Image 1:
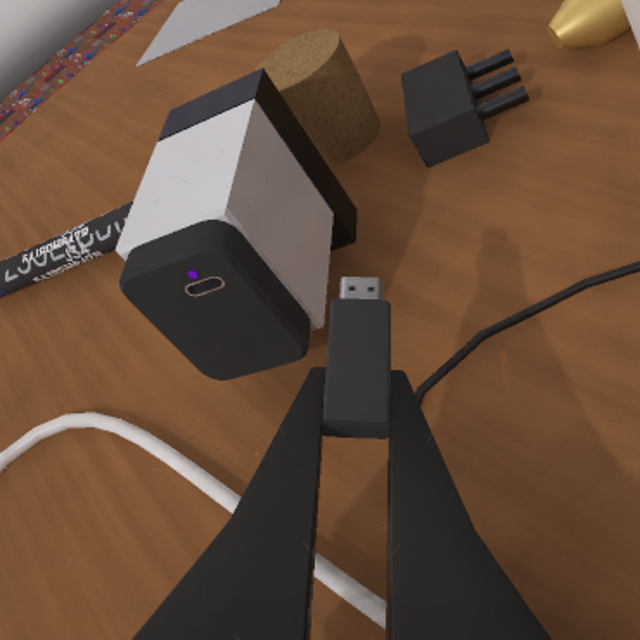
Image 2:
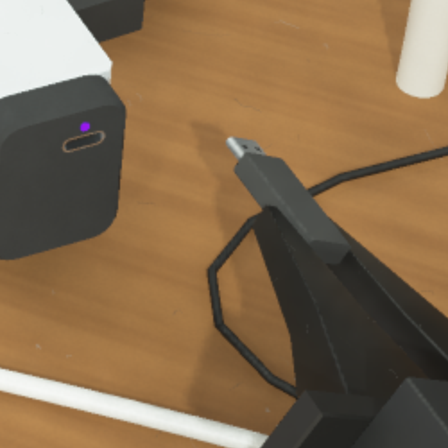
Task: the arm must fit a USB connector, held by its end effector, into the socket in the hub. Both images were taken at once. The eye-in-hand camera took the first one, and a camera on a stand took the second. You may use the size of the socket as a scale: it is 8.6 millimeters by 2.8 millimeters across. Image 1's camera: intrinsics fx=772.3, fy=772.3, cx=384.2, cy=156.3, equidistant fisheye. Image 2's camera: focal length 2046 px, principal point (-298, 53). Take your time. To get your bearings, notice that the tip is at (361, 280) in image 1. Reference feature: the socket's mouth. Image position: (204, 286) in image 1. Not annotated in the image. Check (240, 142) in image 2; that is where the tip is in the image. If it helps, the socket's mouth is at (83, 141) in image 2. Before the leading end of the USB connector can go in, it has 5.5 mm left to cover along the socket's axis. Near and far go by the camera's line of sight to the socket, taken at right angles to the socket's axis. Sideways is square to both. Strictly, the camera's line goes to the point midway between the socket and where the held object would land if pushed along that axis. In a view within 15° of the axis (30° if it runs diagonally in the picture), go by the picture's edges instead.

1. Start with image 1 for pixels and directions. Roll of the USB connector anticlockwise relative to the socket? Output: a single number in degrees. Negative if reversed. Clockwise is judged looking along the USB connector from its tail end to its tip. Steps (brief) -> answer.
Across its tip, its midline runs from (340, 279) to (383, 281)
Matched to the socket, that would run from (343, 286) to (381, 274)
So it's rolled about 29° clockwise
Final answer: -29
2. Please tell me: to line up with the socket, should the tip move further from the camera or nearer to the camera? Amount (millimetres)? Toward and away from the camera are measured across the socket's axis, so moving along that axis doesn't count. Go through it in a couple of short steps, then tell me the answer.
Image 1: tip at (361, 280), socket at (204, 286)
Image 2: tip at (240, 142), socket at (83, 141)
Let g be the gap along the axis, d the offset away from image 1's camera, and s the offset to the right in image 1
s ≈ 31.2 mm
In image 1 it looks -8.2 mm out along the axis: 0.75 g + 0.66 d - 0.08 s = -8.2
In image 2 it looks 26.9 mm across the axis (right is positive): -0.9 d + 0.44 s = 26.9
Solving: g = 5.3 mm, d = -14.6 mm
Final answer: further, 14.6 mm
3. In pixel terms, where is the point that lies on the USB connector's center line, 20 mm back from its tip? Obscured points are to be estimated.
(358, 362)
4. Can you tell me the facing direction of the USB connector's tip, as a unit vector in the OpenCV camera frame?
[0.01, -0.60, 0.80]
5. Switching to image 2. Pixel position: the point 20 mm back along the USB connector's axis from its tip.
(289, 205)
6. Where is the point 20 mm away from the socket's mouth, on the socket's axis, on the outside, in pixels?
(127, 205)
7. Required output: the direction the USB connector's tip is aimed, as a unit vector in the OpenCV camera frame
[-0.30, -0.60, 0.74]
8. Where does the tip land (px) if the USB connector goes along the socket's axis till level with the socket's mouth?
(227, 126)
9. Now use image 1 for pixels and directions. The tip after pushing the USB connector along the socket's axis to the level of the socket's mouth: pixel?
(362, 260)
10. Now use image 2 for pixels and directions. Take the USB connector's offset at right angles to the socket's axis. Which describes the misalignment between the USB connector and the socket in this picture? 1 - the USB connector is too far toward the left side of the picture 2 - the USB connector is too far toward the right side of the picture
2
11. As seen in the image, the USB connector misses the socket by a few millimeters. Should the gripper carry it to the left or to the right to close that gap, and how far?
To the left, 26.0 mm
